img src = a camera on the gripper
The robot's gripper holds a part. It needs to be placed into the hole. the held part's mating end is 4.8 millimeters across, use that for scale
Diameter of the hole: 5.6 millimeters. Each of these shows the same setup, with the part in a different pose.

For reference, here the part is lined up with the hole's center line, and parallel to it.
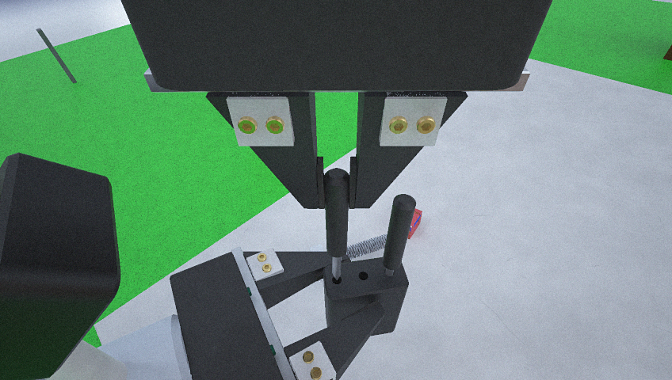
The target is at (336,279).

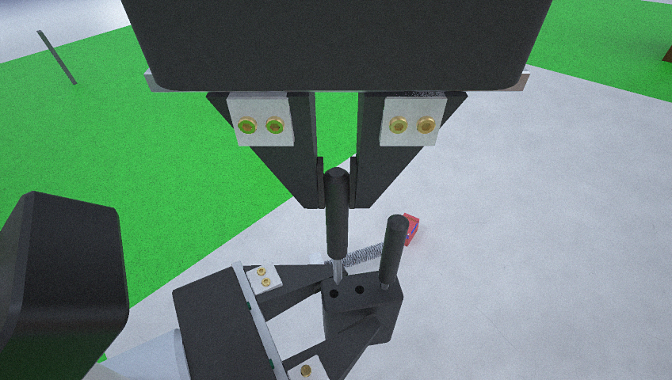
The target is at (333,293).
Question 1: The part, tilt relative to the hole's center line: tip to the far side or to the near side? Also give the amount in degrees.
Near side, 2.7°

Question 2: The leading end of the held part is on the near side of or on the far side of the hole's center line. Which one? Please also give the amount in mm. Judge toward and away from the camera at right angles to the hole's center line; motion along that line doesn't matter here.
0 mm

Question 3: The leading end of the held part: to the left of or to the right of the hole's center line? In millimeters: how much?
Right, 2 mm

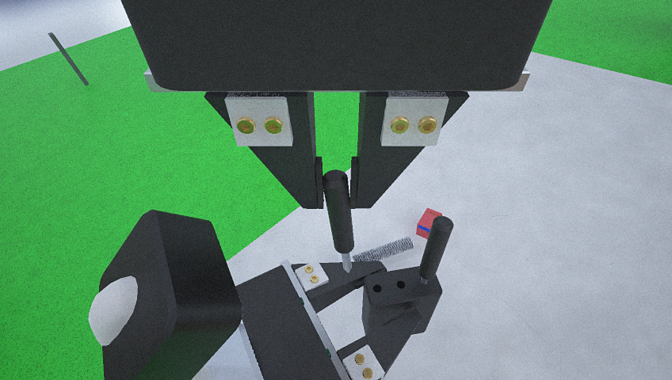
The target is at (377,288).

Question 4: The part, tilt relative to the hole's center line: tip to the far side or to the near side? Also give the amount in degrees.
Far side, 2.8°

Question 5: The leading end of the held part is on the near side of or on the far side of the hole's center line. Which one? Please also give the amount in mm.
Near side, 4 mm

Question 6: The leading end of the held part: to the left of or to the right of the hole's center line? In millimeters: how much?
Left, 18 mm

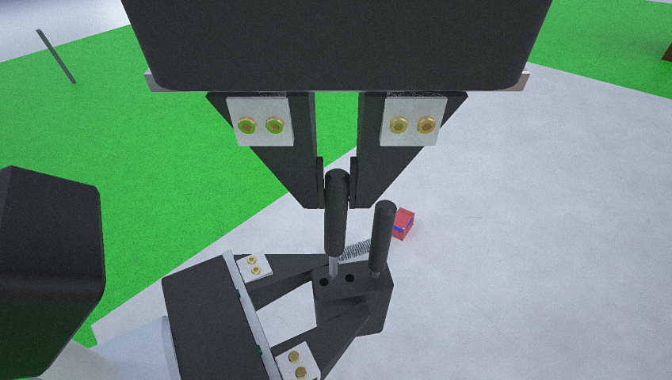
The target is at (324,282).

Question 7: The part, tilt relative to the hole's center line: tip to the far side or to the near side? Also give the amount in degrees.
Far side, 0.5°

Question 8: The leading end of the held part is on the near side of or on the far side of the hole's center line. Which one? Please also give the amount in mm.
Near side, 2 mm

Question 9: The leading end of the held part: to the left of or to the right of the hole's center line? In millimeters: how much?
Right, 5 mm

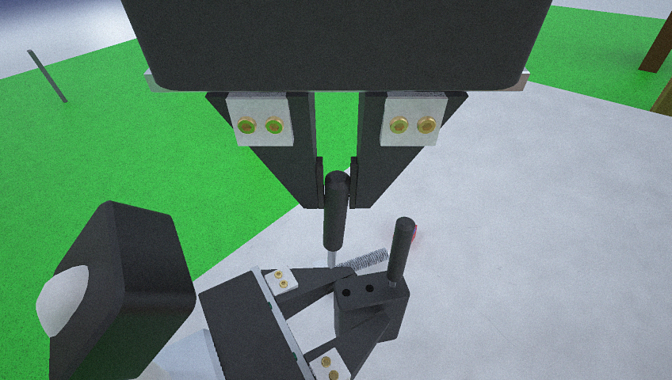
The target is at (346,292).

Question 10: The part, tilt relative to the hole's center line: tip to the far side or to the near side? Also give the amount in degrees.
Far side, 8.1°

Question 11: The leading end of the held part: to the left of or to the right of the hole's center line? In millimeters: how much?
Left, 10 mm

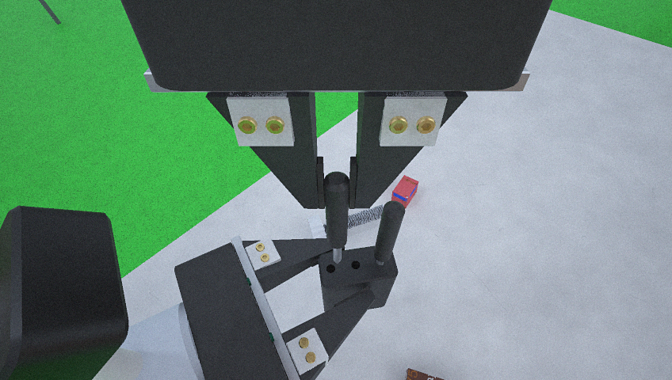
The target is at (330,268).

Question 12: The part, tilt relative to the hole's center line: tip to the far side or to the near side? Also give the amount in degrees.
Near side, 0.3°

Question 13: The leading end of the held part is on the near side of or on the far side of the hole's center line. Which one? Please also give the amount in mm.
0 mm

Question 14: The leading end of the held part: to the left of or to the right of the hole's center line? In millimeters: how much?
Right, 4 mm

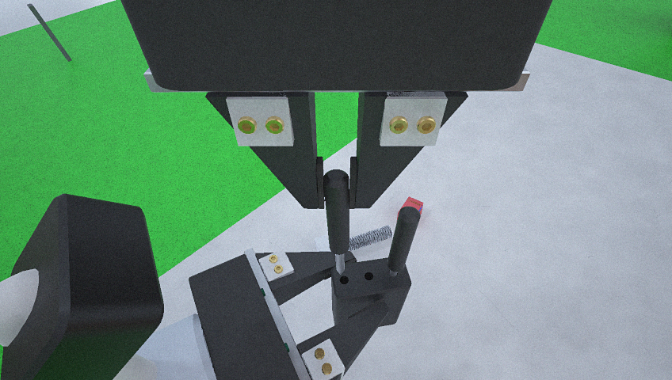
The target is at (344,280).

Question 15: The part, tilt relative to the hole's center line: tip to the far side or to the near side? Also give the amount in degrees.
Near side, 0.7°

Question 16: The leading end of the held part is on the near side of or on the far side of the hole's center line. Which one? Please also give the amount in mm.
Near side, 2 mm

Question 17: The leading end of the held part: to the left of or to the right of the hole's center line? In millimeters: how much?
Left, 2 mm

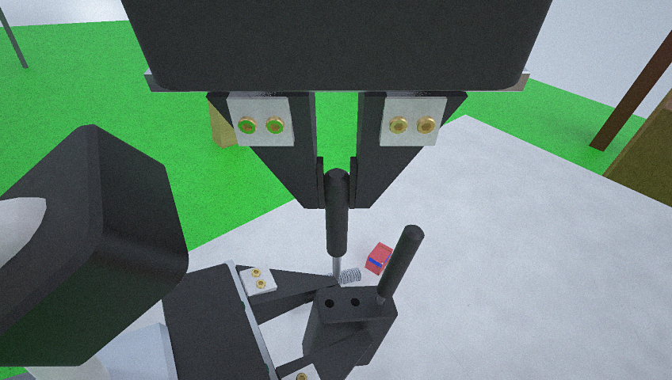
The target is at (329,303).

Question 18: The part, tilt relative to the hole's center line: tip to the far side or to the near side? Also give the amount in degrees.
Far side, 9.0°

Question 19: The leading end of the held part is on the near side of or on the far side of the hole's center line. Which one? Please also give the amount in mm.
Far side, 8 mm
